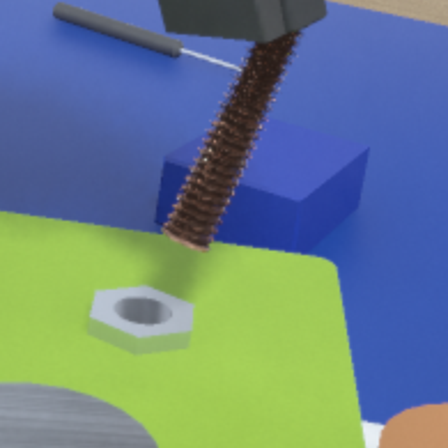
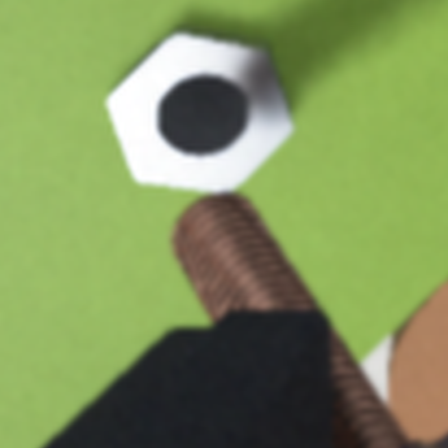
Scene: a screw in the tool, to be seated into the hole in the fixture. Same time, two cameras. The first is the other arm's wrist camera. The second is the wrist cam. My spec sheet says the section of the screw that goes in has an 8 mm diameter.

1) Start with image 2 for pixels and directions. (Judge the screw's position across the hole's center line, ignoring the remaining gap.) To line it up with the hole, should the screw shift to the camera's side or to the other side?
the camera's side
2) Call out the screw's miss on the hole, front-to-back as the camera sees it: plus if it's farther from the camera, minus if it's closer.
+4.5 mm
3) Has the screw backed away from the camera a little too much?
Yes
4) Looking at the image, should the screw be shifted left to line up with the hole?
Yes
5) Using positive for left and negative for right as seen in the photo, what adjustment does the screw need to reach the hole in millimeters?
+2.2 mm
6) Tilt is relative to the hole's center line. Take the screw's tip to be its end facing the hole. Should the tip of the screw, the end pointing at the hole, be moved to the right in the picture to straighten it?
Yes
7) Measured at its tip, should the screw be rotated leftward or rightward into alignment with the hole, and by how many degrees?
Rightward, 20°
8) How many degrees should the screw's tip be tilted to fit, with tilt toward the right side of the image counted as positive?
20°
